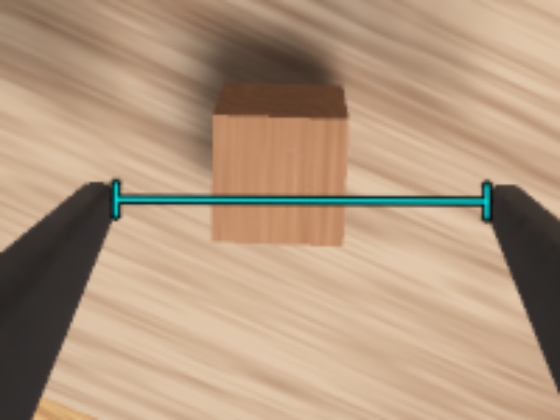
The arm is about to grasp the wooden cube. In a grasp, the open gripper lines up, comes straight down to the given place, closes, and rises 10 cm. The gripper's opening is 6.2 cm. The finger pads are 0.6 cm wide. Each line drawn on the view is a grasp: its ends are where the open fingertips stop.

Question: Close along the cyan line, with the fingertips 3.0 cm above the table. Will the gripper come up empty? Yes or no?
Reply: Yes
